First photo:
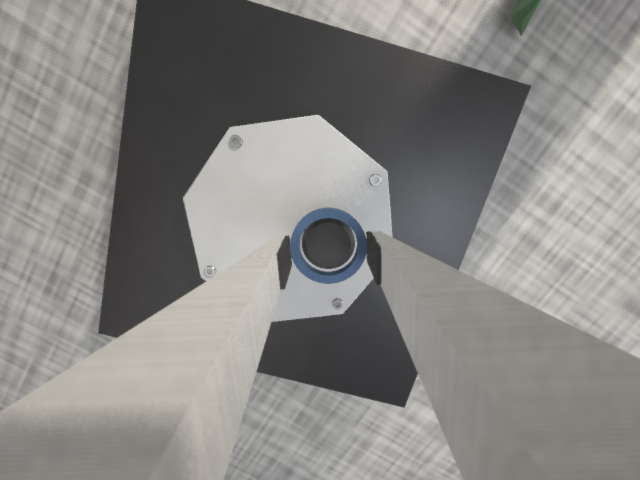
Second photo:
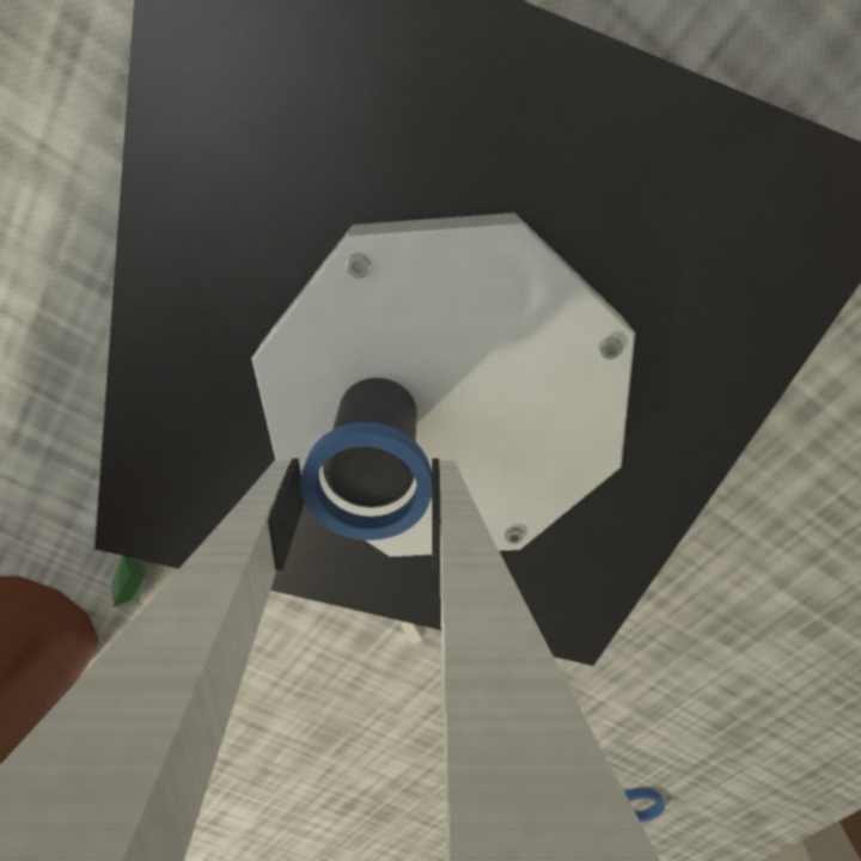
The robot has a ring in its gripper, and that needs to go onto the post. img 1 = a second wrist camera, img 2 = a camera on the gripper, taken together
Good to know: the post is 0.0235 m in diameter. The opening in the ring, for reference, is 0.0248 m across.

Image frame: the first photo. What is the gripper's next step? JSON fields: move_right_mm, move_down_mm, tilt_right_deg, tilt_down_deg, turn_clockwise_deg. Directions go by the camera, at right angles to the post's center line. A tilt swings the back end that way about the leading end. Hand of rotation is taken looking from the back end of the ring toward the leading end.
{"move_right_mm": 0.1, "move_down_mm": 0.2, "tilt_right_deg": 0, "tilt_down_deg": 0, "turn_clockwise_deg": 0}
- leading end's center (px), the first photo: x=328, y=244
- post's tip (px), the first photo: x=328, y=244
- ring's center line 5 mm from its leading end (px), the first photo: x=328, y=247
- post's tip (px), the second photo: x=368, y=475
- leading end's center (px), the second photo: x=368, y=476
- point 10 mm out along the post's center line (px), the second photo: x=364, y=499
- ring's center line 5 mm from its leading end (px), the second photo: x=366, y=488
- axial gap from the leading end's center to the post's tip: 0.2 mm
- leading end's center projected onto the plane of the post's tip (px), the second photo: x=368, y=476
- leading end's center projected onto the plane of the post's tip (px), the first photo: x=328, y=244
